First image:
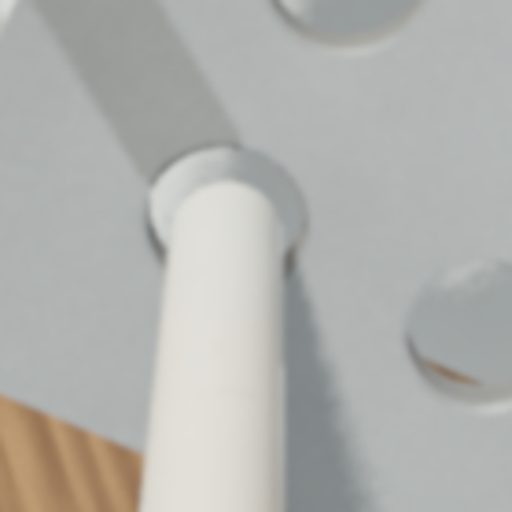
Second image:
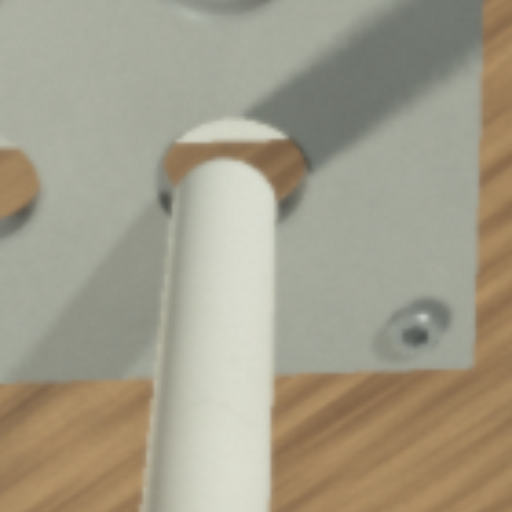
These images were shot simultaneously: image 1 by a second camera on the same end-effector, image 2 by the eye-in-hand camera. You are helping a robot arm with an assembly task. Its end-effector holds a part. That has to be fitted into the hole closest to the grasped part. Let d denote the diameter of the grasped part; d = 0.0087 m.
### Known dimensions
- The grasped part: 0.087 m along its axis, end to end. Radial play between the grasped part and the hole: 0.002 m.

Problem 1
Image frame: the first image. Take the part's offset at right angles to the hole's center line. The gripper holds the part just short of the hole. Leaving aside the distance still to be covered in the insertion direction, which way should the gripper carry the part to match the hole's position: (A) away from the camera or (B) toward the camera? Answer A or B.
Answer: A

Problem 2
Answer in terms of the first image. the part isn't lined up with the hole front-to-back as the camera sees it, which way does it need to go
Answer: back, away from the camera

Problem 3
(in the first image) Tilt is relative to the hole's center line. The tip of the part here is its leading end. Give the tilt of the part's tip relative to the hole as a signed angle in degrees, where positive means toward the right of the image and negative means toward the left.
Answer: -3°

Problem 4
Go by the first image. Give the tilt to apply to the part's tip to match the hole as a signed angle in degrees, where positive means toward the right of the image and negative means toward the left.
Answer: +3°
